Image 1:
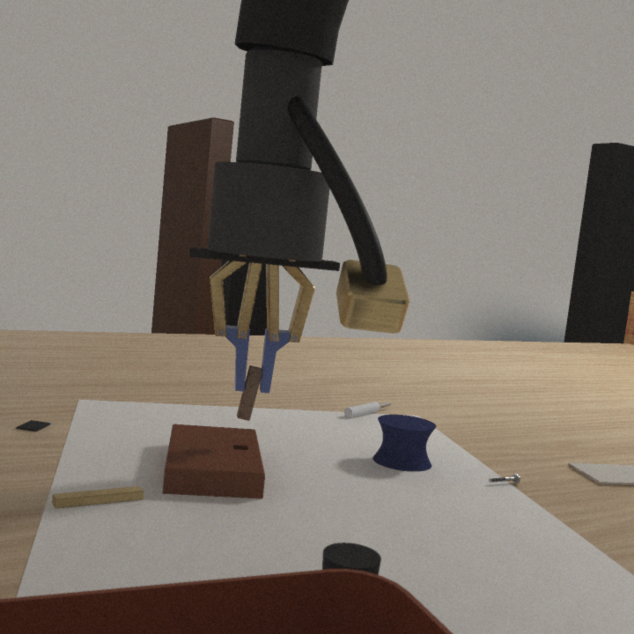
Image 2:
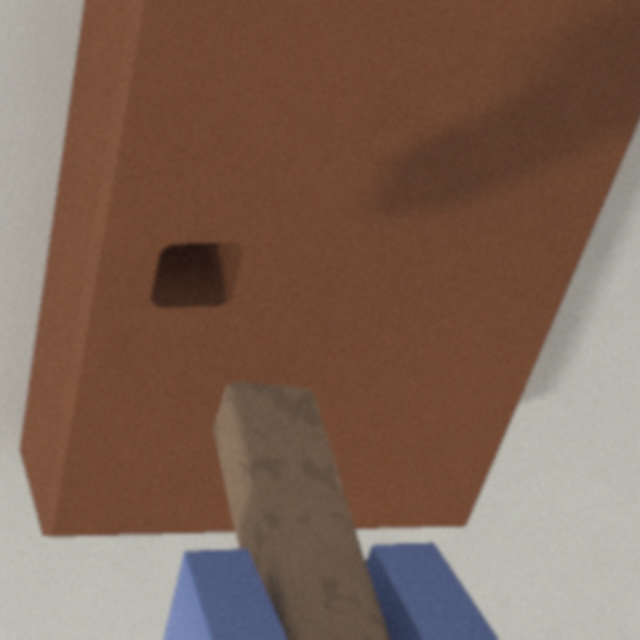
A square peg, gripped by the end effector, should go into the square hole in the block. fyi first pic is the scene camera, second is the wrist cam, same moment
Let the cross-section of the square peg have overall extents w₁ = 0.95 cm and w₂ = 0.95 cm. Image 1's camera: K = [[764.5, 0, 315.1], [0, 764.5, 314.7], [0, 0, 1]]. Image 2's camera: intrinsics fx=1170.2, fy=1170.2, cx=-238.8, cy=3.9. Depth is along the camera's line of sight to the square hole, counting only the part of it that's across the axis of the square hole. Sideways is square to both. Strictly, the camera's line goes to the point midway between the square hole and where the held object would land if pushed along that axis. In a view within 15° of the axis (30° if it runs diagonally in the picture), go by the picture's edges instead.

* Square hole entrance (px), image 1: [240, 447]
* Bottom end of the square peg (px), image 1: [243, 418]
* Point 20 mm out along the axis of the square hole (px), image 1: [243, 420]
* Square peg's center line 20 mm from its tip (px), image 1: [250, 391]
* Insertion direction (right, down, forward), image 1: [-0.10, 0.99, 0.11]
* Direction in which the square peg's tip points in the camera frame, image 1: [-0.25, 0.97, 0.01]
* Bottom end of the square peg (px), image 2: [261, 408]
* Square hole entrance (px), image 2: [196, 275]
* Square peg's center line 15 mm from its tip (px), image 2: [293, 529]
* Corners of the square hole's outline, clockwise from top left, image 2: [161, 243], [246, 242], [230, 306], [148, 308]
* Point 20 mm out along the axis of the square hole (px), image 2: [257, 394]
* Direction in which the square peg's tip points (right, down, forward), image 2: [0.14, -0.55, 0.83]
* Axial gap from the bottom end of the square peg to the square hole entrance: 21 mm
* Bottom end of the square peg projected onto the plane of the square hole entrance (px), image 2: [196, 281]
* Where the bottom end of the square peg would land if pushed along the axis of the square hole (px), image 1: [240, 447]

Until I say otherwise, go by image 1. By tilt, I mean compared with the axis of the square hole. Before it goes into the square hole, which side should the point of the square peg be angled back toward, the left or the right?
It should be angled back toward the right.

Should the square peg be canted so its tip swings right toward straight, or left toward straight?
Right

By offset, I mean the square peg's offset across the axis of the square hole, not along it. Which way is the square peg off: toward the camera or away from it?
Away from the camera, 1 mm.

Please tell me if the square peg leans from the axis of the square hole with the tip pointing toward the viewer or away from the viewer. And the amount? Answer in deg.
5.3° toward

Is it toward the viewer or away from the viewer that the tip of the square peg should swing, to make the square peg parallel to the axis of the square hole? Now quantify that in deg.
5.3° away

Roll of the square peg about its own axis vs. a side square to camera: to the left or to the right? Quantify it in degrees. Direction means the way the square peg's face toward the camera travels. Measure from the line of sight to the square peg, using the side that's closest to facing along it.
Hard to tell from this view: somewhere between 20.0° left and 16.0° right. A closer look or another angle would help.
